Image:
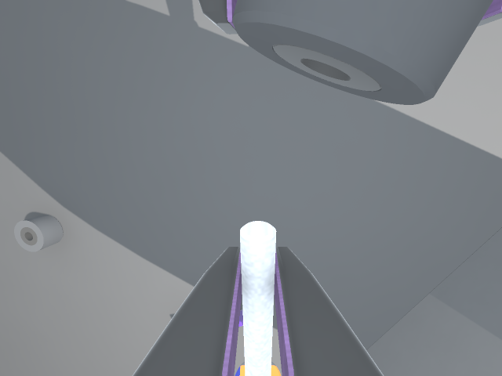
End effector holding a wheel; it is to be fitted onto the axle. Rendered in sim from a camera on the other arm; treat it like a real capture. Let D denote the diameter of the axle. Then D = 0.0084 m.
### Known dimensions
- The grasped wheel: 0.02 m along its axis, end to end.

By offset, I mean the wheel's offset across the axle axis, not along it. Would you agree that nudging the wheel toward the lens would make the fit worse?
Yes

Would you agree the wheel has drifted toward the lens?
Yes

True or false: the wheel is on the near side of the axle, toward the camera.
True

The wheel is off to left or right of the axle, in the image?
Right

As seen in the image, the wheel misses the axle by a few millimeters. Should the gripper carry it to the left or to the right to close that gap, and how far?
To the left, 11 mm

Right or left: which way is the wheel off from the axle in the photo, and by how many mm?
Right, 11 mm

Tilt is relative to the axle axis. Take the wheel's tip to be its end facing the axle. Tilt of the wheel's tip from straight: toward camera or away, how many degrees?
Toward, 3°

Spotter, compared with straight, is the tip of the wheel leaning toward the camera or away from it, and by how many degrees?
Toward the camera, 3°

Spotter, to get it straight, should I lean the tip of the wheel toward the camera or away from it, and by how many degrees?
Away from the camera, 3°

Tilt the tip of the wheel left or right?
Right

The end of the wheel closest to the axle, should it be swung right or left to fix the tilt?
It should be swung right.
